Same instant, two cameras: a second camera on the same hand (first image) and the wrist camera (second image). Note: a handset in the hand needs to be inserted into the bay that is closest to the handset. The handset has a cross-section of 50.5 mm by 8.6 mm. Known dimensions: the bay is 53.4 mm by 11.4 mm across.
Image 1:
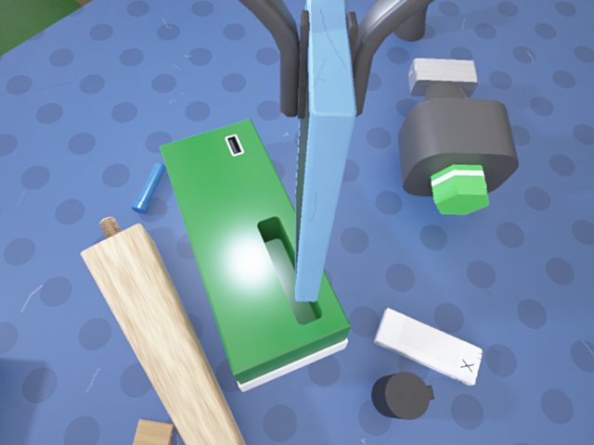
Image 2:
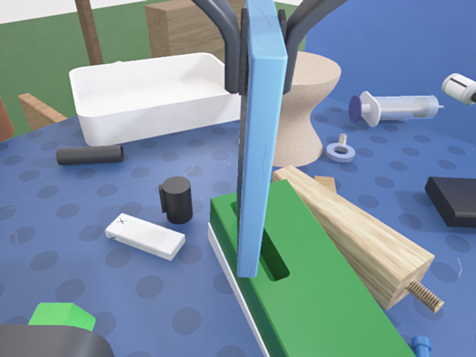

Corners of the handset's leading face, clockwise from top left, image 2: (237, 193), (251, 193), (255, 276), (238, 276)
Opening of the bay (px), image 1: (287, 266)
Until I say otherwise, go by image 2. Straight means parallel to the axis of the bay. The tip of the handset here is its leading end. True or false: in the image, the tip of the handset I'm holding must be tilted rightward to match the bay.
False
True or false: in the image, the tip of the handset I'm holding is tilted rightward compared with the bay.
True
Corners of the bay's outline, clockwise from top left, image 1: (255, 222), (278, 214), (324, 316), (299, 327)
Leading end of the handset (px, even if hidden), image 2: (245, 230)
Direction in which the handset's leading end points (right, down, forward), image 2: [-0.03, 0.71, 0.71]
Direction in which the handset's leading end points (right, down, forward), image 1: [-0.03, 0.51, 0.86]
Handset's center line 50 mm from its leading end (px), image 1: (313, 173)
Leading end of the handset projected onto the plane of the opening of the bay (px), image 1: (305, 256)
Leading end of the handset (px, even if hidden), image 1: (305, 245)
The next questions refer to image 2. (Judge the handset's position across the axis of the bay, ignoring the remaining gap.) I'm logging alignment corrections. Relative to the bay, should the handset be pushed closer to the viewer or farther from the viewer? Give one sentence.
It should be pushed farther from the viewer.
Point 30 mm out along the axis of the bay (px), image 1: (286, 234)
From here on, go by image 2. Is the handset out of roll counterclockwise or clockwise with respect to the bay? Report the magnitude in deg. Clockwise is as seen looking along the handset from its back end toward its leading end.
Clockwise, 22°
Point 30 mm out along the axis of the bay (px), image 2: (264, 197)
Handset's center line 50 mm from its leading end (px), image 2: (251, 154)
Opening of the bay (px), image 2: (257, 236)
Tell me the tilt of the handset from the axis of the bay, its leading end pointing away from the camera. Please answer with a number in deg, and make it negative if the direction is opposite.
1
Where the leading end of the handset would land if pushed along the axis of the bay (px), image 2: (243, 243)
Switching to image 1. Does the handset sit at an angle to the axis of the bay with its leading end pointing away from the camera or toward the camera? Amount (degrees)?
Toward, 1°
